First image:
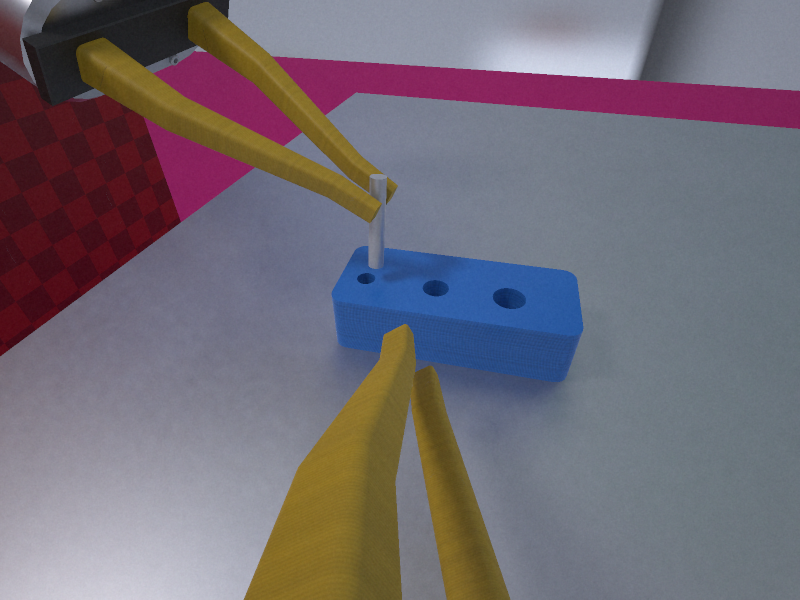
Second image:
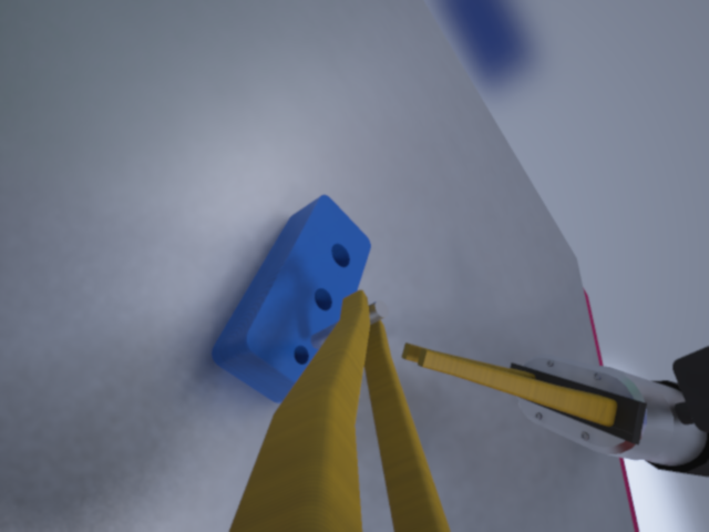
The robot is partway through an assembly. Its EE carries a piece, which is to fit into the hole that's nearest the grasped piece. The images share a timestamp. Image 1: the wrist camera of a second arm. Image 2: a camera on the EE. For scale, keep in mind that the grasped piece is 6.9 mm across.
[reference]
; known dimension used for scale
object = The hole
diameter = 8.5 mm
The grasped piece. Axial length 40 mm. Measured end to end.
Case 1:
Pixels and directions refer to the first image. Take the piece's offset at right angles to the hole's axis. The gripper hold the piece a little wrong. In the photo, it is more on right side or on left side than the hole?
Right side
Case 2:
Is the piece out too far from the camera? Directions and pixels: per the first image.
No
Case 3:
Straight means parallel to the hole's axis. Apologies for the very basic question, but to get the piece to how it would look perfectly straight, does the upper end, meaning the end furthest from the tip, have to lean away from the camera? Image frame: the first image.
No
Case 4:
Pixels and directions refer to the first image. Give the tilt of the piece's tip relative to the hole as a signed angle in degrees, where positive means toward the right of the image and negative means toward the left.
-4°
